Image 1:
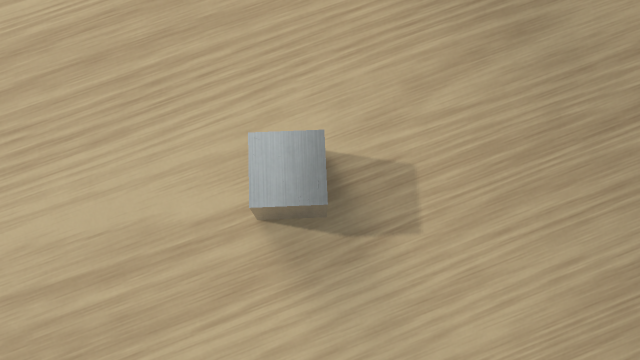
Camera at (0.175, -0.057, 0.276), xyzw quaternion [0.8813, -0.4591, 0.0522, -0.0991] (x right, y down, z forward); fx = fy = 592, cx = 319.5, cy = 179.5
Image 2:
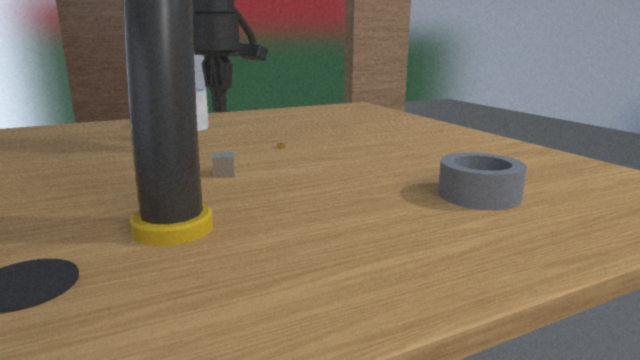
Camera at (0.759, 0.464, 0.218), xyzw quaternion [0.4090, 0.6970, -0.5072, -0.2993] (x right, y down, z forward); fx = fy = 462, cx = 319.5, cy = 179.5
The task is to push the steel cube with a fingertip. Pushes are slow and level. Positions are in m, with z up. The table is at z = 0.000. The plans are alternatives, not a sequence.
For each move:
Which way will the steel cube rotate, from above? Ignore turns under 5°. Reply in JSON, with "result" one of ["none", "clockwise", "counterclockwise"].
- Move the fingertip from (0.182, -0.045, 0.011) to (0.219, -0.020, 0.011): {"result": "counterclockwise"}
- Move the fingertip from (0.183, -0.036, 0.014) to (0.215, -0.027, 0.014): {"result": "counterclockwise"}
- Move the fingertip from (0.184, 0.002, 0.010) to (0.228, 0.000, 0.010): {"result": "clockwise"}
